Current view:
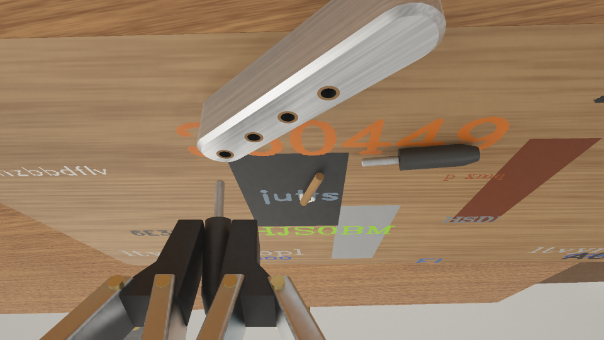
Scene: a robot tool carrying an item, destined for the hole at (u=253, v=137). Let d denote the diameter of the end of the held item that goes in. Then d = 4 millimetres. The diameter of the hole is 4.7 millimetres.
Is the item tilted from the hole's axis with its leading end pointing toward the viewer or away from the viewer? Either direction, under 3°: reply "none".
none

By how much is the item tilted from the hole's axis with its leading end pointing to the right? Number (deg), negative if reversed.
-4

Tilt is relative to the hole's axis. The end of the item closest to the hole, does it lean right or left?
It leans left.

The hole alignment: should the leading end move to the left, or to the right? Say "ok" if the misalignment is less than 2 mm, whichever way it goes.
right

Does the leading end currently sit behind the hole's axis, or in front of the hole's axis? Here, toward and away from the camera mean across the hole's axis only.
behind

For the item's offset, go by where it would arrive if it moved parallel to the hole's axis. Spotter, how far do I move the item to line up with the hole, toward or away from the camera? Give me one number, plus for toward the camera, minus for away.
+36 mm
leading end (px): (220, 181)
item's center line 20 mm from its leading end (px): (218, 225)
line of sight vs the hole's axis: 58°
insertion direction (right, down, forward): [0.00, -0.89, 0.46]
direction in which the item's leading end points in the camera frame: [-0.07, -0.88, 0.46]
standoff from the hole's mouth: 2 mm
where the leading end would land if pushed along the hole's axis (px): (220, 177)
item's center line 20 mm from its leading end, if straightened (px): (214, 226)
